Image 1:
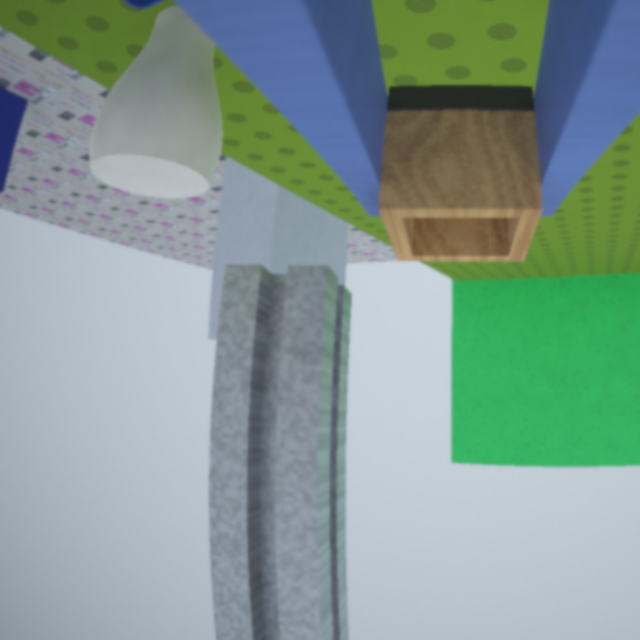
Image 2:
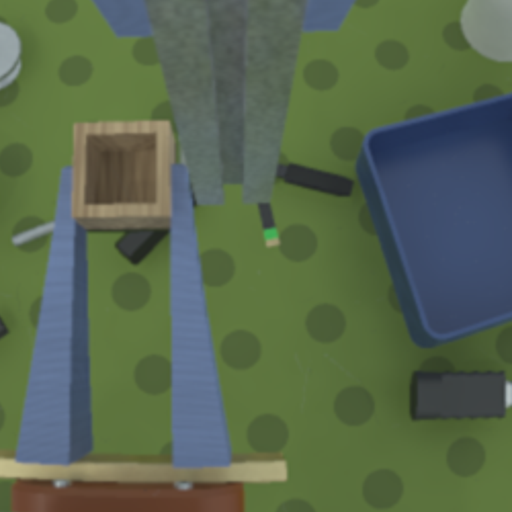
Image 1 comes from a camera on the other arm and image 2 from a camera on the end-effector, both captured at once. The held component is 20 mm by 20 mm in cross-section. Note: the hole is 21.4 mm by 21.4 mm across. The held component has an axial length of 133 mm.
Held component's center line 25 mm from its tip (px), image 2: (231, 144)
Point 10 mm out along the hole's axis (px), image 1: (460, 286)
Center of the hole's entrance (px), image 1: (460, 238)
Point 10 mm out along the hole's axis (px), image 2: (115, 159)
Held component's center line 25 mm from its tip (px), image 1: (283, 409)
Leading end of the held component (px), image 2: (232, 168)
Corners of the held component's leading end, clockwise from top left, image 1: (225, 264), (328, 265), (352, 294), (264, 292)

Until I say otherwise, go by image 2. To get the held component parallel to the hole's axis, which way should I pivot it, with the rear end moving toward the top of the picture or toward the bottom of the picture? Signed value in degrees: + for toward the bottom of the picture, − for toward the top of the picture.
0
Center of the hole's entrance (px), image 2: (120, 168)
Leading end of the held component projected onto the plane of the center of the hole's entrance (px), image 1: (297, 233)
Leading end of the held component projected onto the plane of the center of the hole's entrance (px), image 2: (232, 177)
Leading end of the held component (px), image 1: (292, 280)

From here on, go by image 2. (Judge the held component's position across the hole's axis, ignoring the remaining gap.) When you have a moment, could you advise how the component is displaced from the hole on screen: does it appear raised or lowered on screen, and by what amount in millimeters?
Lowered, 2.6 mm

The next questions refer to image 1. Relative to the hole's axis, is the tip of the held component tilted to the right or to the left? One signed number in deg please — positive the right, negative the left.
0
